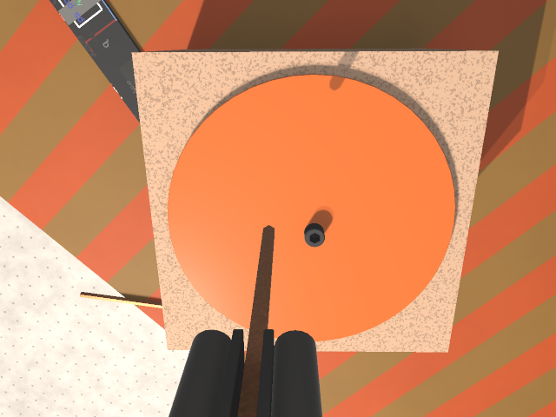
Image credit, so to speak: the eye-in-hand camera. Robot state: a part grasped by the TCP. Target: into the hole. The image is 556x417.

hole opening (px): [314, 238]
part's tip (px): [269, 230]
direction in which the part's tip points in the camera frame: [0.02, -0.37, 0.93]
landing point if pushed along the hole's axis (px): [272, 198]

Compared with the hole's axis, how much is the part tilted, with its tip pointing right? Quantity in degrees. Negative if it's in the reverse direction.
0

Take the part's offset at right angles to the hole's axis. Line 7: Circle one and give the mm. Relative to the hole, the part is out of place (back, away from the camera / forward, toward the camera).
Forward, toward the camera, 18 mm
